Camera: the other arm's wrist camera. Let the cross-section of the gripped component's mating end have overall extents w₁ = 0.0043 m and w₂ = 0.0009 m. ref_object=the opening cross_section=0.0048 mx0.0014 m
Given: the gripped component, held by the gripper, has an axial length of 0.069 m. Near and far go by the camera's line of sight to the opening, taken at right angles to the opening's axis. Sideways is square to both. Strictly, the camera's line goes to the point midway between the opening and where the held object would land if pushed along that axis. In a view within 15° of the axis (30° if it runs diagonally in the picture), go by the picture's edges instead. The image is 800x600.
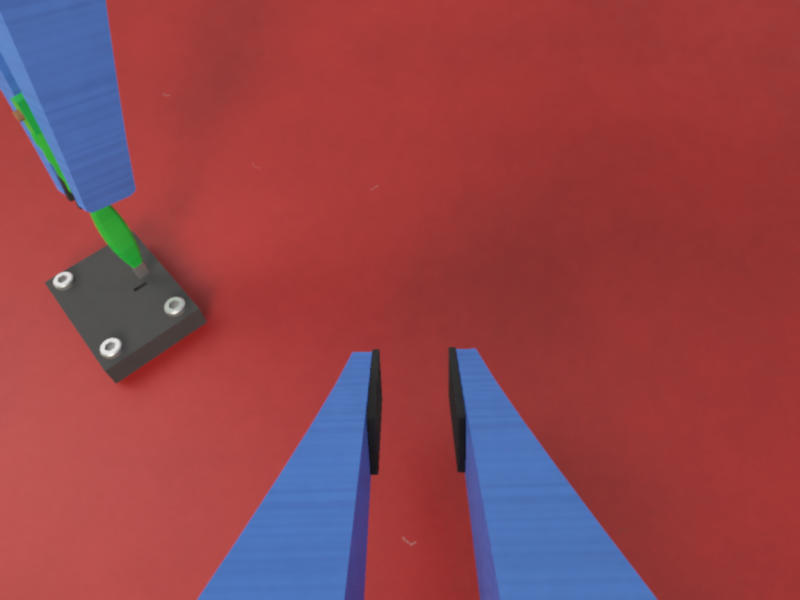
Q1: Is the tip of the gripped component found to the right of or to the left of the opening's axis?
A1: right

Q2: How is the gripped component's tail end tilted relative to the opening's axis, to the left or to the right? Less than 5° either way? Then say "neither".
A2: neither

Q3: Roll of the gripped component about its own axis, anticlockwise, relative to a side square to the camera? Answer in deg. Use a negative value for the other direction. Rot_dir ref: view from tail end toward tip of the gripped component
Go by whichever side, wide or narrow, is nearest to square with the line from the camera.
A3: 11

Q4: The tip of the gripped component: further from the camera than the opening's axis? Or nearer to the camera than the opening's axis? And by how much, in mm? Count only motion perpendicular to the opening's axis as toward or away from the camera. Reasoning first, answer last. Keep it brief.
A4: Tip at (144, 275), opening at (140, 286)
Gap along the axis ≈ 1.1 mm
Pushed straight in, it lands at (145, 277)
Its miss has a component of 5.5 px further from the camera
Scale that way ≈ 2.13 px/mm
Offset = 5.5 / 2.13 = 2.6 mm
Answer: further, 2.6 mm

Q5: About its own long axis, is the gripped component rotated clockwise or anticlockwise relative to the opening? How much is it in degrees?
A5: anticlockwise, 7°

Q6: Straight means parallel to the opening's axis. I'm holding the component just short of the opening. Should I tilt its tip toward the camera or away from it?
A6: Away from the camera.
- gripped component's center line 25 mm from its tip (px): (108, 220)
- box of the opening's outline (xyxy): [133, 282, 146, 290]
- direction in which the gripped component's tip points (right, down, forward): [0.15, 0.64, 0.75]
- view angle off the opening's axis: 45°
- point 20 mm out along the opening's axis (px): (114, 248)
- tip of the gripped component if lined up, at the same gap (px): (139, 284)
